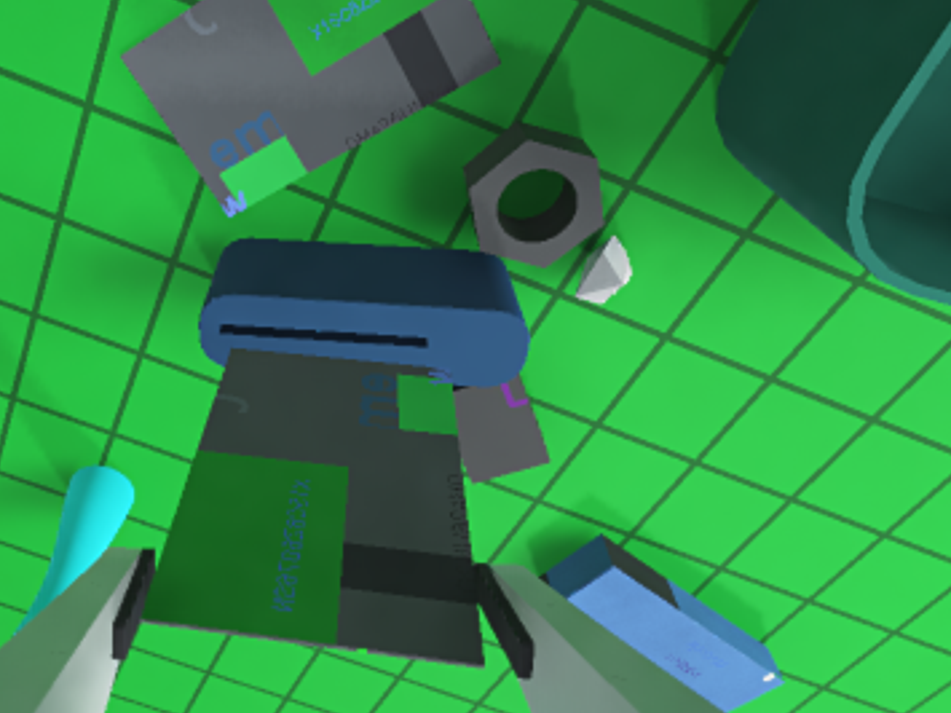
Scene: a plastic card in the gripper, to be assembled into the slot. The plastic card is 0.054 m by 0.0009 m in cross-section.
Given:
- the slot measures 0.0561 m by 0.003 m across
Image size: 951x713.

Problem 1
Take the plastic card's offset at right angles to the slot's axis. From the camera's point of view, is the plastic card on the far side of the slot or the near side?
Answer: The near side
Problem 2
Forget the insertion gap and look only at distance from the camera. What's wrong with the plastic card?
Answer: Too close to the camera.
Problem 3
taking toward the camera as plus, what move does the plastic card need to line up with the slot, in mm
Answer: -4.0 mm
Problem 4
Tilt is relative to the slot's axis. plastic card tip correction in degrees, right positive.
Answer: -2
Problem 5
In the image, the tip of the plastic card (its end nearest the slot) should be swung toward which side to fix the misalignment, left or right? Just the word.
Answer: left
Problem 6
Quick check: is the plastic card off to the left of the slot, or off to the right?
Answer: It's off to the right.
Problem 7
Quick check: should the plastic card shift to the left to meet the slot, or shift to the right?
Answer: It should shift to the left.
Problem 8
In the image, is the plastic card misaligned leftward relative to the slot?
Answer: No
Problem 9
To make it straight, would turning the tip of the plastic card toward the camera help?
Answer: Yes
